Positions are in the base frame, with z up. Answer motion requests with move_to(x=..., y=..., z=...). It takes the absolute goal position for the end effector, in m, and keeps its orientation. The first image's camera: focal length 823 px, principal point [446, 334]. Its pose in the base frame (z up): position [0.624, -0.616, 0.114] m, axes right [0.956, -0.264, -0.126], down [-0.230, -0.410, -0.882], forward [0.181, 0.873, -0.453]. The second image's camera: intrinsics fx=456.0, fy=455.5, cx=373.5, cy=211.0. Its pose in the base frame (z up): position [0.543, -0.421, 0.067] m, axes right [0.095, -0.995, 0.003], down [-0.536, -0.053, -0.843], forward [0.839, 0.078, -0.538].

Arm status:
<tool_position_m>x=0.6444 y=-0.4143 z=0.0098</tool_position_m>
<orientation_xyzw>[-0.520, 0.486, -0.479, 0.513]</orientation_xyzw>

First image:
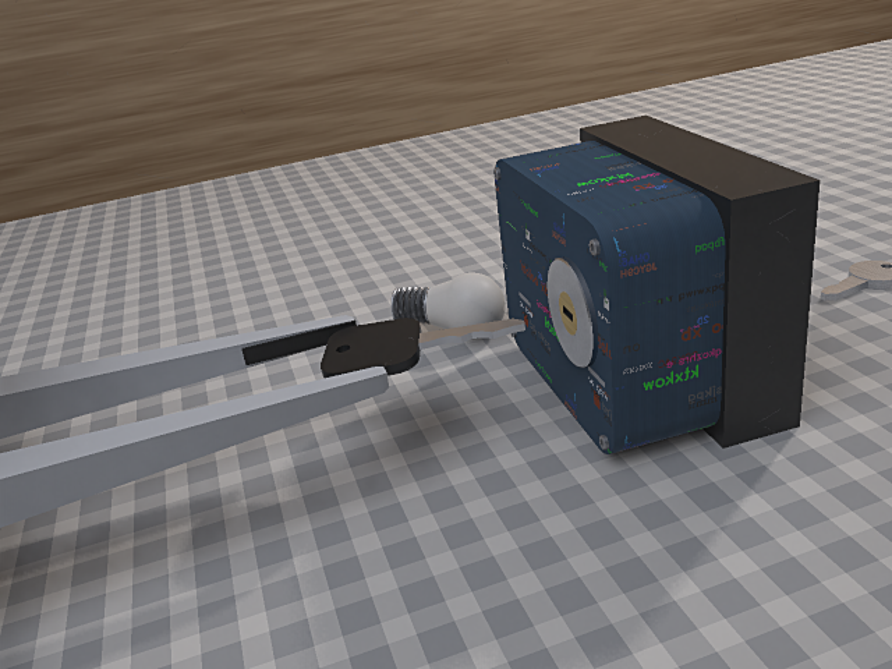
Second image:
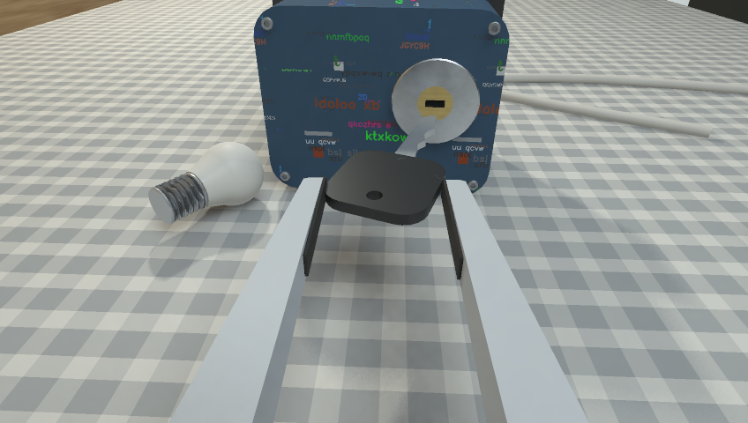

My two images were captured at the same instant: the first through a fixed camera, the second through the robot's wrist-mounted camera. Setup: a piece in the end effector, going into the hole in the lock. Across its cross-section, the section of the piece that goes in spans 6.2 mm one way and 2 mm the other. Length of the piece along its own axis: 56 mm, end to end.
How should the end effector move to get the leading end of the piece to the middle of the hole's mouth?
move_to(x=0.6567, y=-0.4149, z=0.0105)
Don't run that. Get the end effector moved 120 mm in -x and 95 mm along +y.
move_to(x=0.5244, y=-0.3193, z=0.0098)
